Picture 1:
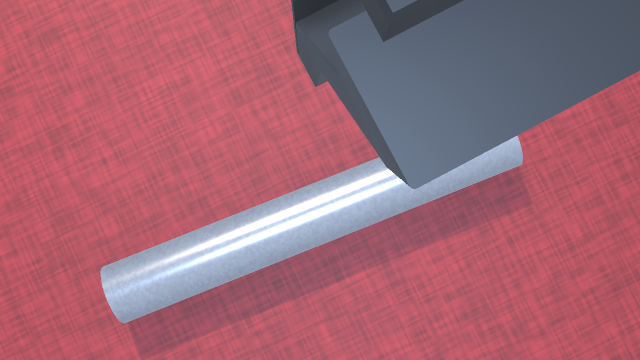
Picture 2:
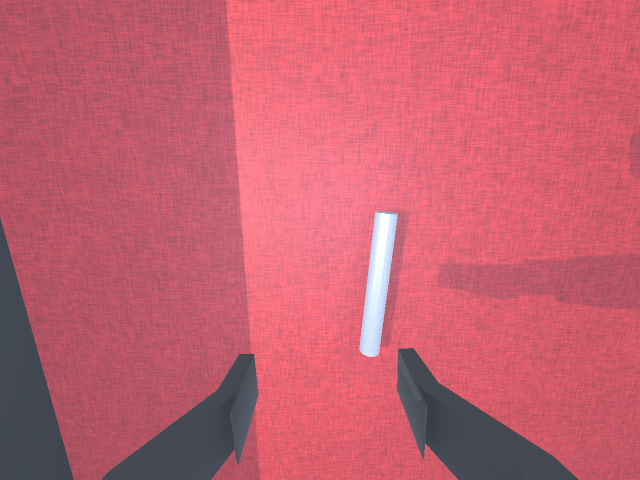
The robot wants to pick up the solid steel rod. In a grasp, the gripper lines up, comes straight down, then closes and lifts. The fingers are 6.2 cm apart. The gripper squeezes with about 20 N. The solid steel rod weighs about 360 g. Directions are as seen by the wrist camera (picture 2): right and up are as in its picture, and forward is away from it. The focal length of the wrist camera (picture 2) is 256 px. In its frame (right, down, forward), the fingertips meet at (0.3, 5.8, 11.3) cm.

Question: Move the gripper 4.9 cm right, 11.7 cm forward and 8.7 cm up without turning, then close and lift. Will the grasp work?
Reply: No.
